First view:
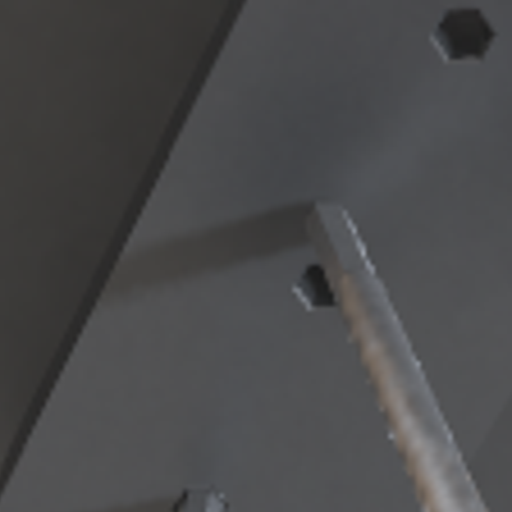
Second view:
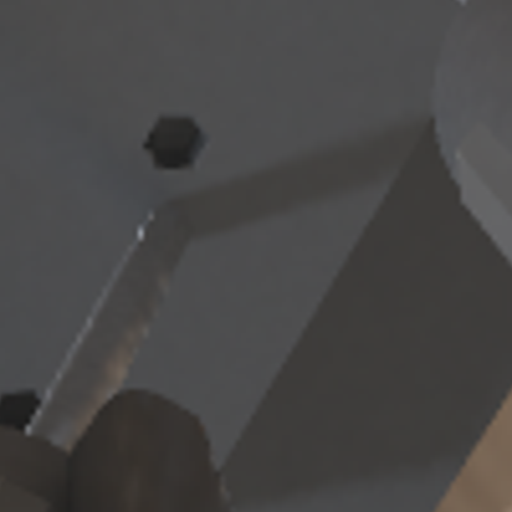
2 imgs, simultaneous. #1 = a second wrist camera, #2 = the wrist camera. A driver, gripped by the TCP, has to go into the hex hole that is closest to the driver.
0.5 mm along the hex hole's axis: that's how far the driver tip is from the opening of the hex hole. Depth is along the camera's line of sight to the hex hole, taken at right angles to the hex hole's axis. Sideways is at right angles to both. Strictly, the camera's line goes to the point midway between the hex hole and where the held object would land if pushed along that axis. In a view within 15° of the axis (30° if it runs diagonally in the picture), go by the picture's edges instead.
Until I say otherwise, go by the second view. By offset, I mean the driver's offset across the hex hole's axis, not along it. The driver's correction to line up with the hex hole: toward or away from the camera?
Toward
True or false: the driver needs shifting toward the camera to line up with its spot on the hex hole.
True
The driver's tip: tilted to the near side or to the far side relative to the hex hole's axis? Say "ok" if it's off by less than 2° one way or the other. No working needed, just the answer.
Far side
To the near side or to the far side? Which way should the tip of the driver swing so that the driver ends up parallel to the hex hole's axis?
Near side
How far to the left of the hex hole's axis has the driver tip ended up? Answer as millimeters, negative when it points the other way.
+3
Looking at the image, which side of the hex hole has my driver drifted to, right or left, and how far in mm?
Left, 3 mm
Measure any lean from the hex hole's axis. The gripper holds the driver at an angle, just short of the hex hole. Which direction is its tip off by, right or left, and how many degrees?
Right, 13 degrees
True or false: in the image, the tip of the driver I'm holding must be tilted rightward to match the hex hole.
False
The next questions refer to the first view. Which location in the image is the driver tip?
(326, 220)
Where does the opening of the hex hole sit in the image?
(323, 286)
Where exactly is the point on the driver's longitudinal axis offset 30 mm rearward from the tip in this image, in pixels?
(433, 464)
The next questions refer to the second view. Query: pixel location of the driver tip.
(169, 226)
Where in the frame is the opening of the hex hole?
(177, 144)
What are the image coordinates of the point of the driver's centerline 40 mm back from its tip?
(50, 455)
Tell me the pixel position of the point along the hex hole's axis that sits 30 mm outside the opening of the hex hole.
(262, 318)
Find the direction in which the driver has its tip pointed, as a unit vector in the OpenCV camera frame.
[0.24, -0.29, 0.93]
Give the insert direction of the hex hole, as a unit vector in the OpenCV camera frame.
[-0.04, -0.35, 0.94]
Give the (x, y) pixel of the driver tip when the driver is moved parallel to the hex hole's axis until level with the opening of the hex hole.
(168, 224)
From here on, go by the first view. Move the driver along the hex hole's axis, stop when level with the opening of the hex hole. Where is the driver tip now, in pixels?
(327, 217)
